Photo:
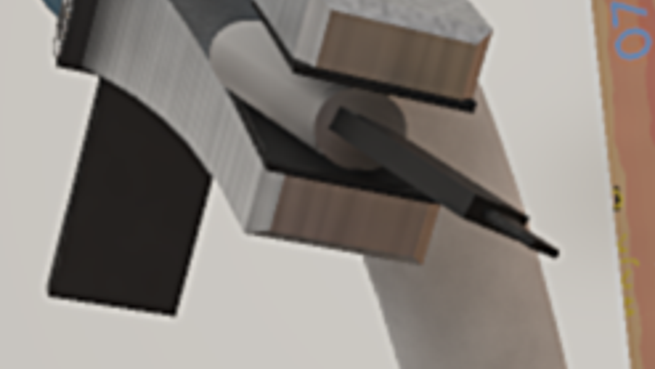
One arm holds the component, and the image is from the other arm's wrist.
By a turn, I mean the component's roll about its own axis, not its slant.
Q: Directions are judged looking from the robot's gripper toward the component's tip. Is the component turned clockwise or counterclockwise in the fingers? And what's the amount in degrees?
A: 15.2 deg counterclockwise
